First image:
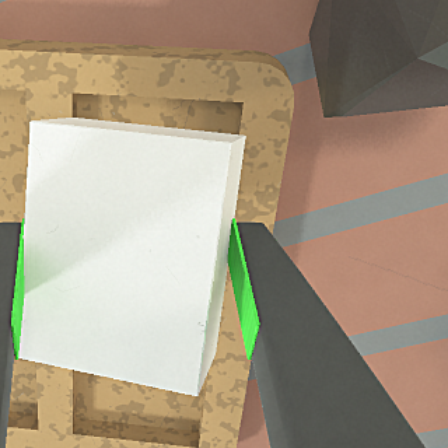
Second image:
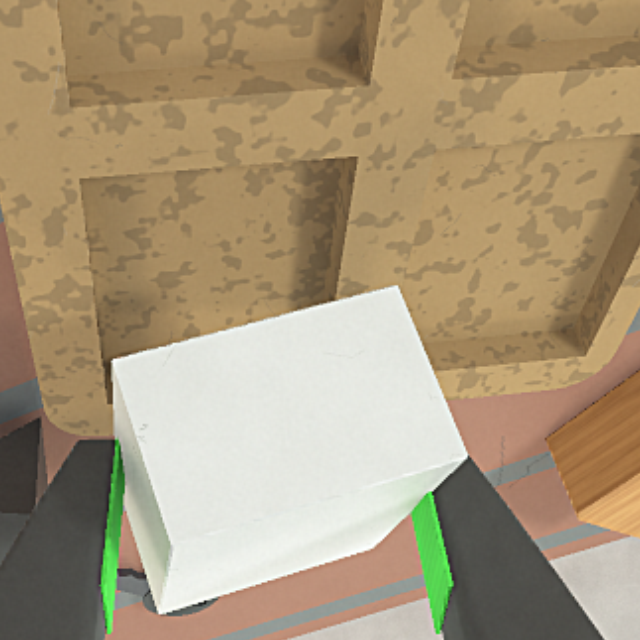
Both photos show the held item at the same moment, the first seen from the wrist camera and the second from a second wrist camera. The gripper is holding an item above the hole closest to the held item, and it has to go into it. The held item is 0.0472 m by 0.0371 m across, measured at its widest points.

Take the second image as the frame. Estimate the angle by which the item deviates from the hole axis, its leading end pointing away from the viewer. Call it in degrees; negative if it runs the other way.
-19

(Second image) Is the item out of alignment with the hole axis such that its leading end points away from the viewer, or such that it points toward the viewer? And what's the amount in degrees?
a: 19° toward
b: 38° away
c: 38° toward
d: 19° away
a

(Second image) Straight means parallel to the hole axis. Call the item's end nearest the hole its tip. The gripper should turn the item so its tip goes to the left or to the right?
So the tip goes to the right.

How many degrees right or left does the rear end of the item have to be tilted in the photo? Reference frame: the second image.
8° left.

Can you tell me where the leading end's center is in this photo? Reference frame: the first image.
(144, 235)

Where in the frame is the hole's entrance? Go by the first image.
(150, 194)

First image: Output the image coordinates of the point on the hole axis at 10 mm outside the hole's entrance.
(147, 213)

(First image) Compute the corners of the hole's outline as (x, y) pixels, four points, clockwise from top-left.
(72, 92), (243, 102), (219, 284), (72, 272)

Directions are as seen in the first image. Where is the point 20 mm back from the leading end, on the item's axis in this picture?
(119, 255)

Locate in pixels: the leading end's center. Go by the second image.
(236, 393)

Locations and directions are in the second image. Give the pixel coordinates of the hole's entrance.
(217, 295)

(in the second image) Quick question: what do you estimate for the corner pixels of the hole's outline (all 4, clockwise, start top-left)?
(79, 178), (358, 156), (322, 382), (107, 404)

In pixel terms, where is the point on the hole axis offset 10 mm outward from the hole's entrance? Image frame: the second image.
(227, 342)

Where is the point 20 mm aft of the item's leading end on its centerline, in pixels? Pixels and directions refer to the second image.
(282, 521)

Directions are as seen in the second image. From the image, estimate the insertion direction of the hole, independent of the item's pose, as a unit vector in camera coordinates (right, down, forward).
[-0.14, -0.82, 0.55]

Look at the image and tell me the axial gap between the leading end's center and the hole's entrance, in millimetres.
20.0 mm

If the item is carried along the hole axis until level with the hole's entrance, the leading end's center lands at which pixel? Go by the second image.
(217, 294)

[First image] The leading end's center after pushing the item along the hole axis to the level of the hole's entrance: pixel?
(150, 195)
